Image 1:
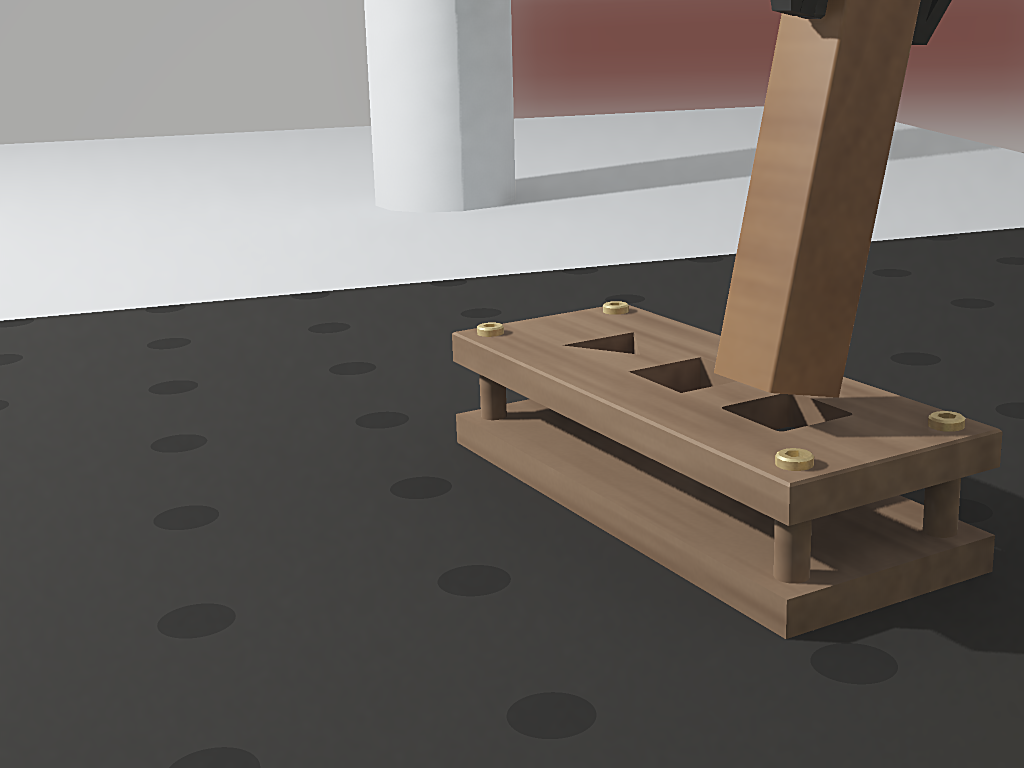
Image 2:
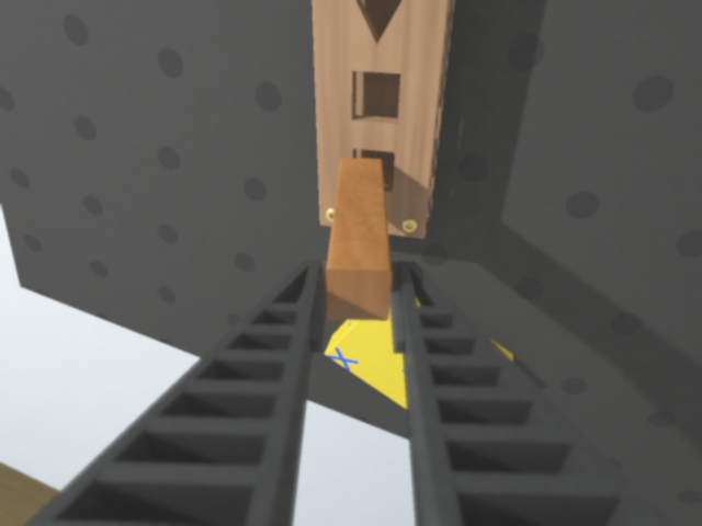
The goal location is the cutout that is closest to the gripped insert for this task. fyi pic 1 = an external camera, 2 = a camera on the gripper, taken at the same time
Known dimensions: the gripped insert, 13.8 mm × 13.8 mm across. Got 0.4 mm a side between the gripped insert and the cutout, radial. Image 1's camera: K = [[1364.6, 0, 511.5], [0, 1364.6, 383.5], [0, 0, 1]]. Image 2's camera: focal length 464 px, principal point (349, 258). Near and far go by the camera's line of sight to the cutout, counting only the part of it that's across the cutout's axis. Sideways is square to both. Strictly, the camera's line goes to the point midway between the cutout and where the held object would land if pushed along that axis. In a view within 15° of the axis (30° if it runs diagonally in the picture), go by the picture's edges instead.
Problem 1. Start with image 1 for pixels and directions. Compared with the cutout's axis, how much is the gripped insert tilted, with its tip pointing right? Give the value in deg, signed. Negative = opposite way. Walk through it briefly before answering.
Tip at (775, 384)
50 mm back along its center line: (842, 47)
If it were straight, that would be at (783, 42)
The difference has a component of 60.4 px right
At about 7.22 px/mm, that's 60.4 / 7.22 = 8.4 mm
Its tail end leans asin(8.4 / 50) = 10° that way, so its tip points left
=> -10
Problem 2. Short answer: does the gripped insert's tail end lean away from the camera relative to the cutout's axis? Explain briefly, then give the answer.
If it were straight, the gripped insert would be seen about 73° from end-on
It's seen about 82° from end-on
Its tail end leans 82 - 73 = 9° away from the camera, so its tip points toward the camera
=> yes
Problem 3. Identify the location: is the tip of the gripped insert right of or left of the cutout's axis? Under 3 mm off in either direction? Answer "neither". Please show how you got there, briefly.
Tip at (775, 384), cutout at (786, 410)
Gap along the axis ≈ 4.9 mm
Pushed straight in, it lands at (775, 416)
Its miss has a component of 11.0 px left
Scale that way ≈ 6.71 px/mm
Offset = 11.0 / 6.71 = 1.6 mm
=> neither
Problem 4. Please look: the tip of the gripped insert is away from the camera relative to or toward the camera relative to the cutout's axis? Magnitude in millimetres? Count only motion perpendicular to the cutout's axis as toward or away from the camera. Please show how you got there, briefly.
Image 1: tip at (775, 384), cutout at (786, 410)
Image 2: tip at (360, 178), cutout at (372, 170)
Let g be the gap along the axis, d the offset away from image 1's camera, and s the offset to the right in image 1
s ≈ -1.6 mm
In image 1 it looks 3.9 mm out along the axis: 0.95 g + 0.31 d = 3.9
In image 2 it looks 4.1 mm out along the axis: 0.43 g - 0.88 d + 0.22 s = 4.1
Solving: g = 5.0 mm, d = -2.6 mm
=> 2.6 mm toward
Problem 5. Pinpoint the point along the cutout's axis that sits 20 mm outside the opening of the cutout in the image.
(789, 282)
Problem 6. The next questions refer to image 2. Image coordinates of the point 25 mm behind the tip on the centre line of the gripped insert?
(360, 211)
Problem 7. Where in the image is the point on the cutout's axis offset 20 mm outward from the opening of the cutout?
(358, 195)
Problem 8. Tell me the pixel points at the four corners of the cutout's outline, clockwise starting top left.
(352, 148), (395, 152), (392, 192), (352, 187)
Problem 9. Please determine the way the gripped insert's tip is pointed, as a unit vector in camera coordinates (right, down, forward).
[0.03, -0.54, 0.84]
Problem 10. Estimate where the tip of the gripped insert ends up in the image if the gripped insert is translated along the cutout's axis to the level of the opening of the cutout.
(364, 172)
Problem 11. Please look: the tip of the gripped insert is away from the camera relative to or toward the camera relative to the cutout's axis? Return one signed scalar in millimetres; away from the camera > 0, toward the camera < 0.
2.3
